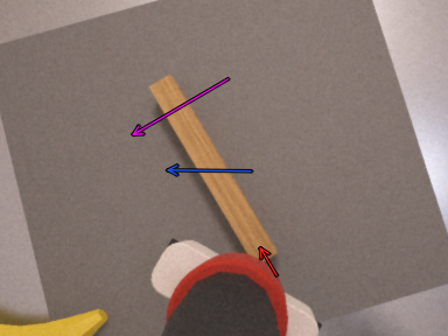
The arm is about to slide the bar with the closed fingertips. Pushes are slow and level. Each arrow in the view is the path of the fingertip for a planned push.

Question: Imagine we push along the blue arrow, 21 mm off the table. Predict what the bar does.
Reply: It slides, and turns clockwise by about 15° (seen from above).
